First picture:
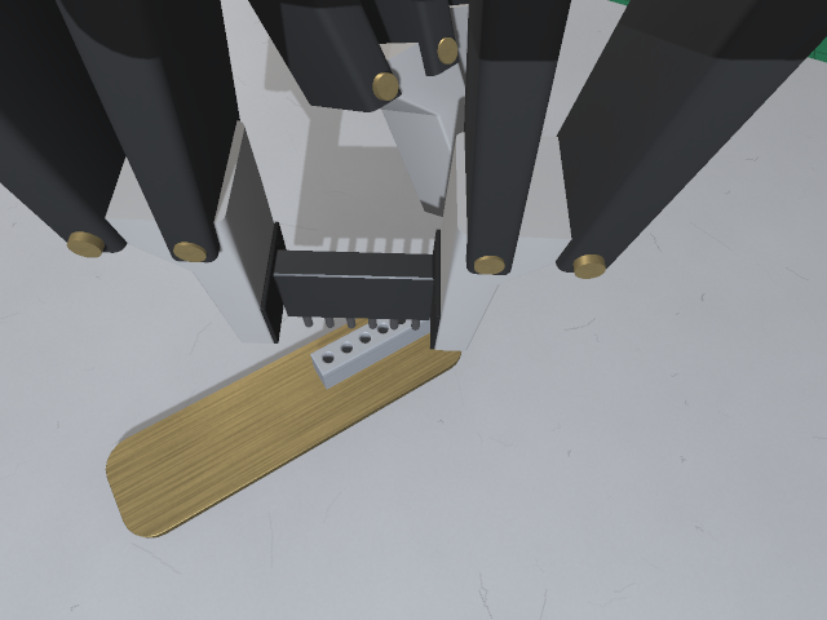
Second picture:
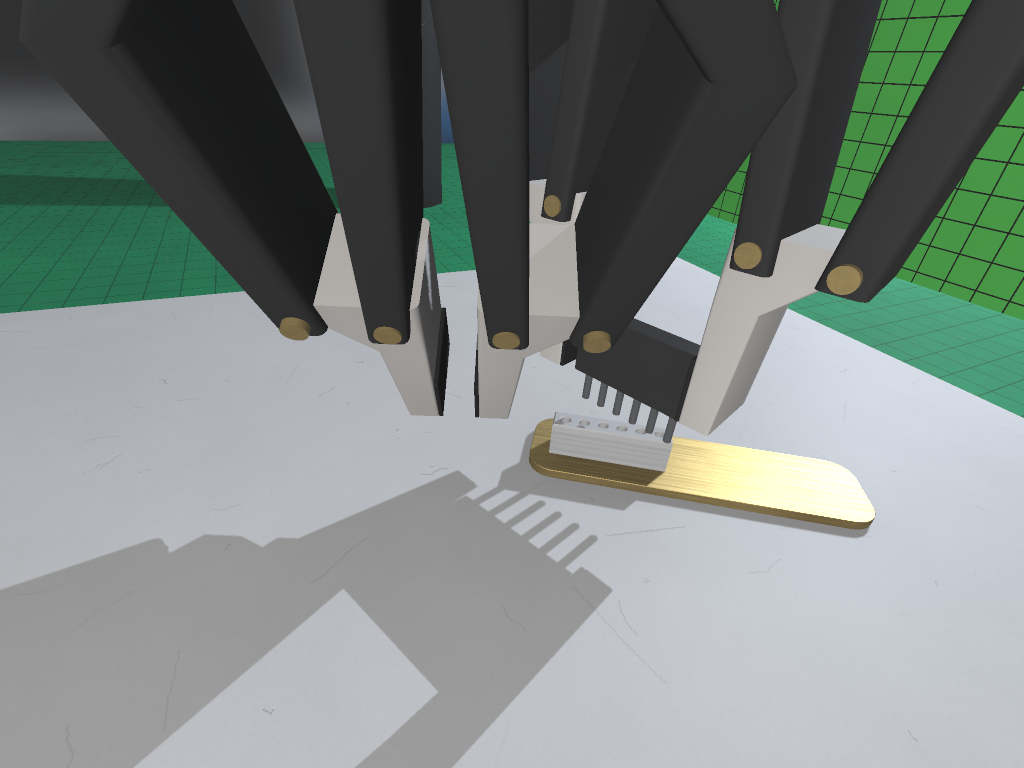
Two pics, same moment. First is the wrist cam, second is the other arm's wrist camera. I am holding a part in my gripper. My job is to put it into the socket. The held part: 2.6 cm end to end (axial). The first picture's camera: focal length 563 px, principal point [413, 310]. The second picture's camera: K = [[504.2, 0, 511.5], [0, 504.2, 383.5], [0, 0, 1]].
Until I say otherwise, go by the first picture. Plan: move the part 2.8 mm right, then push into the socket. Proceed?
Not yet. Roll the part 33 deg counterclockwise, as seen from its tail end. Then make that move, and slide it straight in.
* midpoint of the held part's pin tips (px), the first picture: [362, 325]
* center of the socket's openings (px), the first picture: [374, 333]
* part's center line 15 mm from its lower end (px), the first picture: [358, 293]
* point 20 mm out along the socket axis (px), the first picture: [372, 292]
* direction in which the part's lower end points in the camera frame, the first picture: [-0.02, 0.48, 0.87]
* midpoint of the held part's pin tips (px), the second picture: [623, 417]
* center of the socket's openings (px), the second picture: [612, 426]
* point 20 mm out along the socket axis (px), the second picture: [625, 362]
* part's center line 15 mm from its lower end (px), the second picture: [635, 369]
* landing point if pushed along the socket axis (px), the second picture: [621, 430]
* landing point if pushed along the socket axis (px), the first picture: [362, 333]
